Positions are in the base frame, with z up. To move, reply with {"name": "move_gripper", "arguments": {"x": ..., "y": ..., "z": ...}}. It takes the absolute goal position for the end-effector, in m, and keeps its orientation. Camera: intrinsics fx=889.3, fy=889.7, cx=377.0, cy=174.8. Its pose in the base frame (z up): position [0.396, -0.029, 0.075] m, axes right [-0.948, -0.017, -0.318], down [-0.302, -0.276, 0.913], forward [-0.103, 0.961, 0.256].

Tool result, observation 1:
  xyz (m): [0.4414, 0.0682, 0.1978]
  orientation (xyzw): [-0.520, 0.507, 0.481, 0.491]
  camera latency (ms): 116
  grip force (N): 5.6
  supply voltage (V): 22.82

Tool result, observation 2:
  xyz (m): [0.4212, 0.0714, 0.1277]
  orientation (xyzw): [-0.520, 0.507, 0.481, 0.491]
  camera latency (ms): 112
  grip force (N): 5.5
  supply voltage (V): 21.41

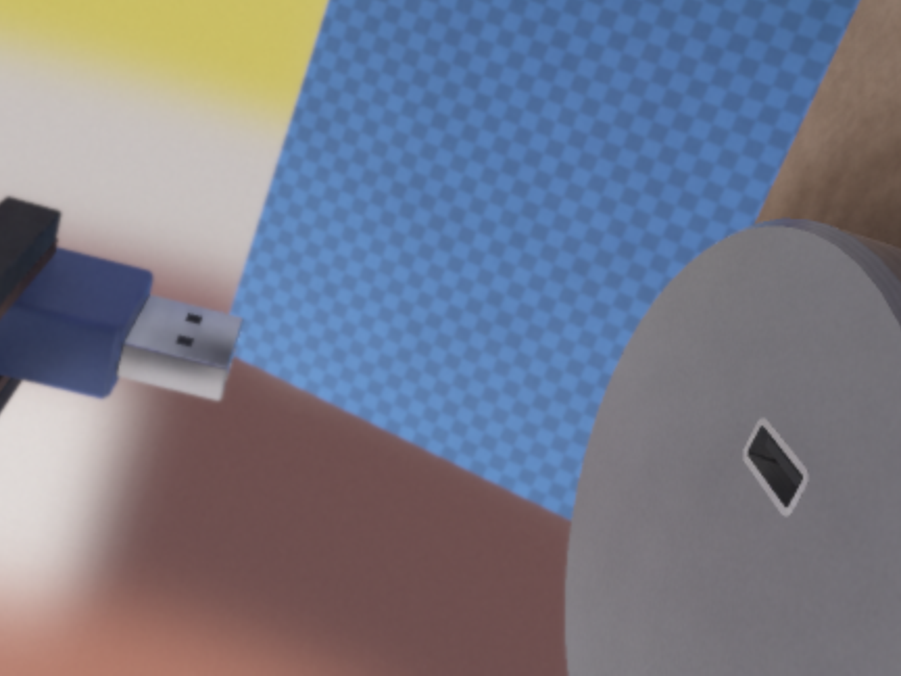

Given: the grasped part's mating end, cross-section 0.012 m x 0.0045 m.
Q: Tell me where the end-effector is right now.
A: [0.4212, 0.0714, 0.1277]

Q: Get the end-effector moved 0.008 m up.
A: {"name": "move_gripper", "arguments": {"x": 0.4212, "y": 0.0714, "z": 0.1357}}
